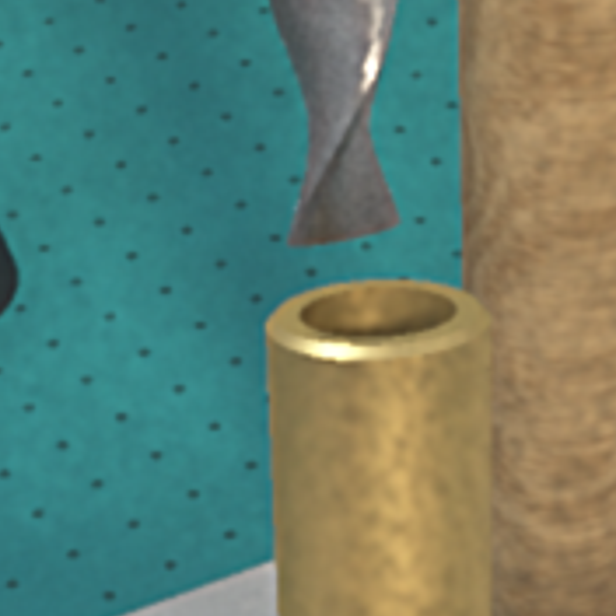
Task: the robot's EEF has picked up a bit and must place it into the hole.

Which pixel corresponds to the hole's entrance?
[378, 312]

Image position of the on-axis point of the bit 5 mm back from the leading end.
[337, 106]

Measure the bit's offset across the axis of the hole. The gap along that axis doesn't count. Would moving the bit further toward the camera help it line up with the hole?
Yes

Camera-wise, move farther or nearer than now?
Nearer

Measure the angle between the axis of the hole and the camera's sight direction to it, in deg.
72°

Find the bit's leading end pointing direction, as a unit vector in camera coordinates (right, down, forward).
[0.09, 0.89, 0.44]

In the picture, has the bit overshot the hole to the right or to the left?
It has overshot to the left.

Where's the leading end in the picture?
[344, 232]

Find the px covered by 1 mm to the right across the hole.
24.8

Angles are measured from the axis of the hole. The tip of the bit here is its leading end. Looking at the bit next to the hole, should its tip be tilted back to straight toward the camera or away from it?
Its tip should be tilted back away from the camera.

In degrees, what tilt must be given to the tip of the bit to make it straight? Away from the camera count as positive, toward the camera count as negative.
+4°
